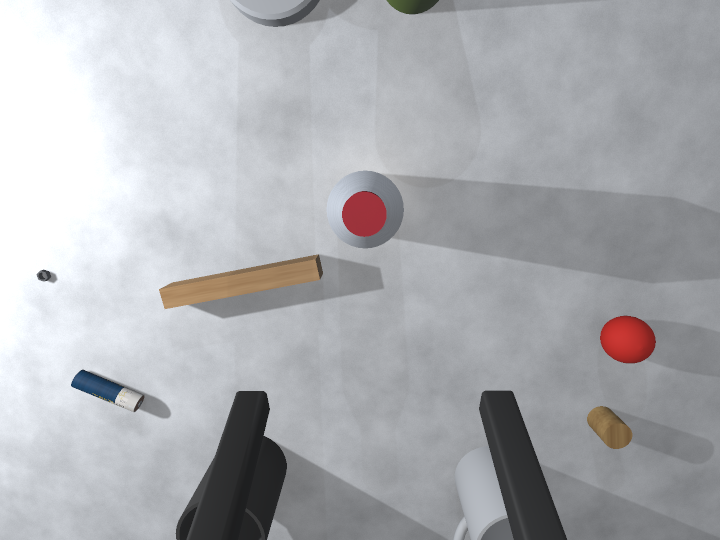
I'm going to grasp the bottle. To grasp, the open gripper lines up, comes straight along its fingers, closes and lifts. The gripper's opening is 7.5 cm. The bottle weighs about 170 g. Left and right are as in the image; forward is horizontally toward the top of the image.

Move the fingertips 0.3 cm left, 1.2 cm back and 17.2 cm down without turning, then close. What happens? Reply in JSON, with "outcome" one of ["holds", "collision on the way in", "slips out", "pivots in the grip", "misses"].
{"outcome": "misses"}
